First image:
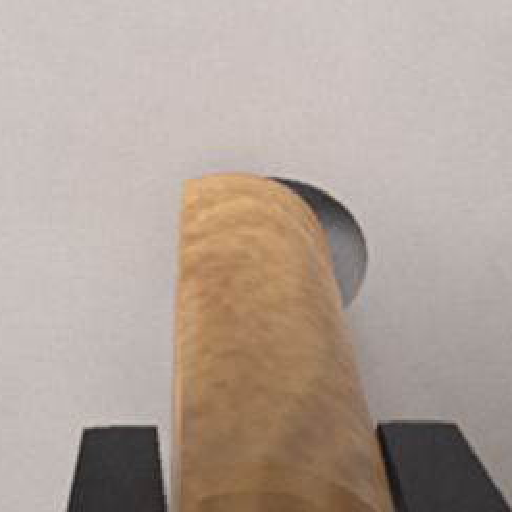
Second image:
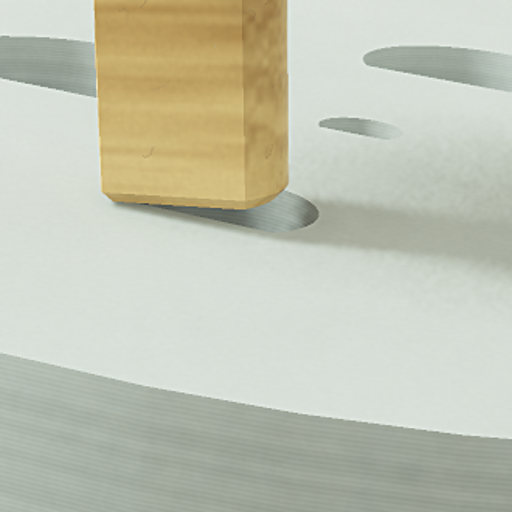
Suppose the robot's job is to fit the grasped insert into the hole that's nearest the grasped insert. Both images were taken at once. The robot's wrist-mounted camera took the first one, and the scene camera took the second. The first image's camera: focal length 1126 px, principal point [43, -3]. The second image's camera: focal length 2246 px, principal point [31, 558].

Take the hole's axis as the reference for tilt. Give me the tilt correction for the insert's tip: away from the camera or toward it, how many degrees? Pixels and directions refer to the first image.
Toward the camera, 8°
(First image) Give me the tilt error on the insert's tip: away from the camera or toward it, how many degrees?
Away from the camera, 8°
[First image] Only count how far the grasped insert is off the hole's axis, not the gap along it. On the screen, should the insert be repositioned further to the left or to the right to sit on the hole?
It should be repositioned further to the right.
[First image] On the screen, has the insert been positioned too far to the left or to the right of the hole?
It has been positioned too far to the left.
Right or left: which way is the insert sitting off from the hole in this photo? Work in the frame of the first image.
left
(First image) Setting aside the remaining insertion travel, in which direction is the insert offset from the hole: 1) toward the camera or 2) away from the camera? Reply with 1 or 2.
1
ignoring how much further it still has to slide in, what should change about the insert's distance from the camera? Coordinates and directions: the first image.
make it farther
